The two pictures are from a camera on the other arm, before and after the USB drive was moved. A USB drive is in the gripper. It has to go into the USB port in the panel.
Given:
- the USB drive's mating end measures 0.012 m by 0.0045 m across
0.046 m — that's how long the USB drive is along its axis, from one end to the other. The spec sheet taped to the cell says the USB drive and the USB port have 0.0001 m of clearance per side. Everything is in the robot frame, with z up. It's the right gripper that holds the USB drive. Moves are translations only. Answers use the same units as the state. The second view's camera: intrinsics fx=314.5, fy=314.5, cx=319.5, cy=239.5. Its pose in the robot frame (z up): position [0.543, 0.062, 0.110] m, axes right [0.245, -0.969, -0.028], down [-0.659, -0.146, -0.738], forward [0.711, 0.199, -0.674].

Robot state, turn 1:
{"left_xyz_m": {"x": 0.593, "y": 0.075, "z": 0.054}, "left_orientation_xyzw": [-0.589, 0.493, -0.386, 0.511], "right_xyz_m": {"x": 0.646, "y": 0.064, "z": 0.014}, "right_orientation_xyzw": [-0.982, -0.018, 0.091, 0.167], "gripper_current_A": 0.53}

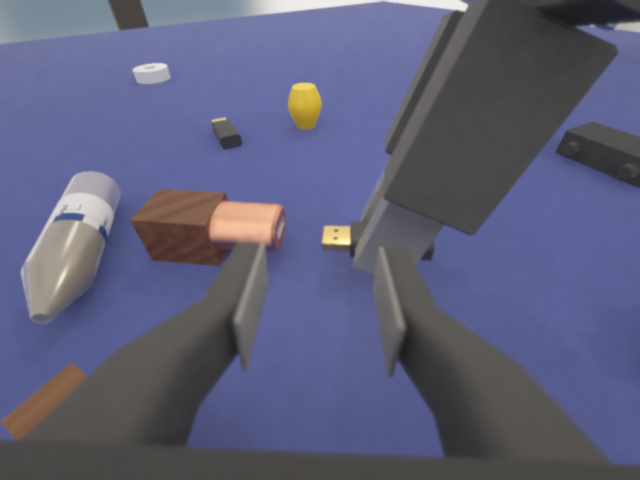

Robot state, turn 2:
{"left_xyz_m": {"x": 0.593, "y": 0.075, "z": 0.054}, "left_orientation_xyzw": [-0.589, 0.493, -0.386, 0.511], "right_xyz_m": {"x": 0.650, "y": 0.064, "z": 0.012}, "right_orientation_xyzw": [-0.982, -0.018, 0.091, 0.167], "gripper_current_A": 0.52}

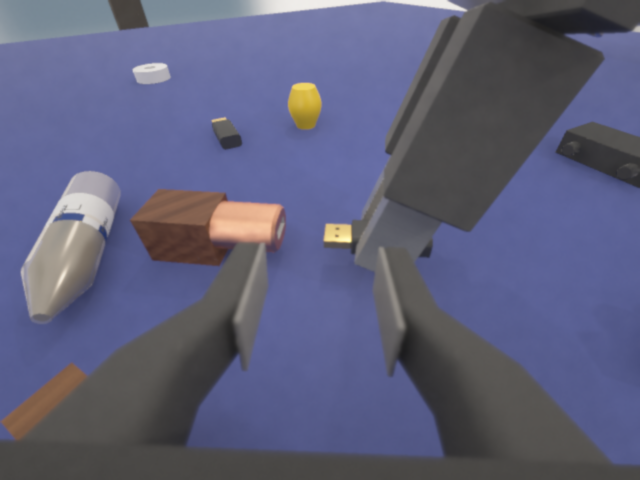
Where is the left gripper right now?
{"x": 0.593, "y": 0.075, "z": 0.054}
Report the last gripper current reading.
0.52 A
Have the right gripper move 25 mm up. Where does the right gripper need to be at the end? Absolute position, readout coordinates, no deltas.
{"x": 0.650, "y": 0.064, "z": 0.037}
